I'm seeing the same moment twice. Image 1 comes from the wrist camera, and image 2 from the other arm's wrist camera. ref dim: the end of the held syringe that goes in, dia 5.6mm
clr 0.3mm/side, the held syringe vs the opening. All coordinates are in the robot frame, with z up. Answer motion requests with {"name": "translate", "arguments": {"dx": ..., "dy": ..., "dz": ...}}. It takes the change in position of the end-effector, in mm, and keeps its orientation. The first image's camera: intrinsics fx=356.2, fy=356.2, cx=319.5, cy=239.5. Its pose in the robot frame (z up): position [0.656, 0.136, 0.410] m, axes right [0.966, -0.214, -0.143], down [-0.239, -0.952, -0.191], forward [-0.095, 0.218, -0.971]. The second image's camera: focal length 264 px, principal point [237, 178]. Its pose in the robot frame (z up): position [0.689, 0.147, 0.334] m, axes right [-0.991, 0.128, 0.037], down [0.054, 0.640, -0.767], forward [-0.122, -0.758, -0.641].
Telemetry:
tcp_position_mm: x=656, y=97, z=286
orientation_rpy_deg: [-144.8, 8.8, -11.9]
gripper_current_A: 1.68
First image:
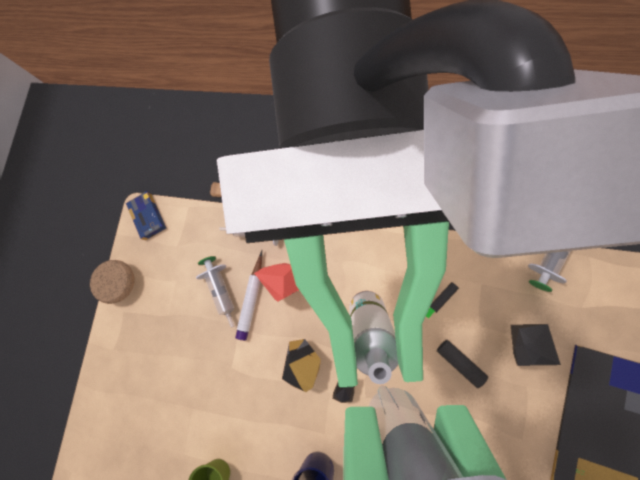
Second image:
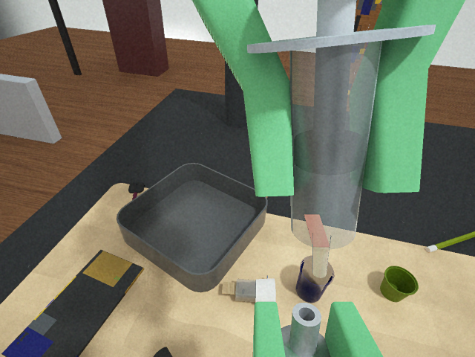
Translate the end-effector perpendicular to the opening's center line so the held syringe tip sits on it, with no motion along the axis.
{"name": "translate", "arguments": {"dx": 0, "dy": -5, "dz": -2}}
